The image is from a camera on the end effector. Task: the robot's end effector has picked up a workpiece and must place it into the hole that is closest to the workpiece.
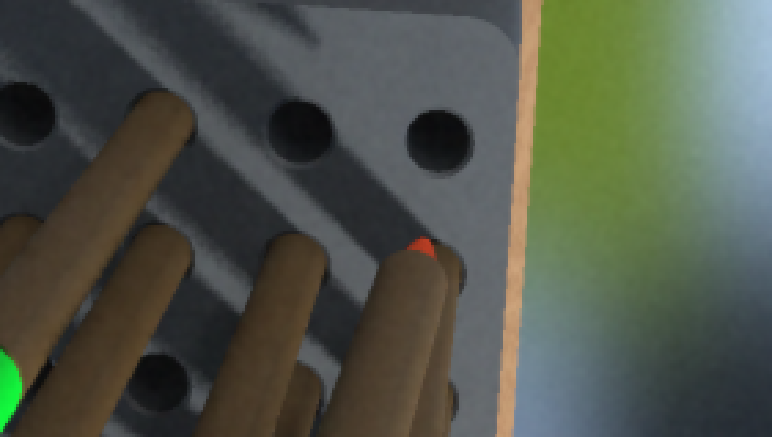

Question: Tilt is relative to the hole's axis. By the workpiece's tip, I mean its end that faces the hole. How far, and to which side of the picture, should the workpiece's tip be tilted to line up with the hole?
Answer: 3° to the left
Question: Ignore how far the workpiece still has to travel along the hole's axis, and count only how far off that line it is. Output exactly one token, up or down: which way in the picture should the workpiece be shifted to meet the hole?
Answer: up
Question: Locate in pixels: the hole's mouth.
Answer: (437, 142)
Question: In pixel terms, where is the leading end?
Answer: (426, 236)
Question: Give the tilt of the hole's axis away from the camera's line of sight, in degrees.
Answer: 14
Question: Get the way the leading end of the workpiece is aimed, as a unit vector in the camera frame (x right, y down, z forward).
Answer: [0.05, -0.32, 0.95]
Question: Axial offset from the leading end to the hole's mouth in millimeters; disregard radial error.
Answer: Can't tell exactly when looking along the axis: about 21 to 50 mm. A look from the side would help.
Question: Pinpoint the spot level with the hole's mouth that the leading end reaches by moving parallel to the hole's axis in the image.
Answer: (437, 172)
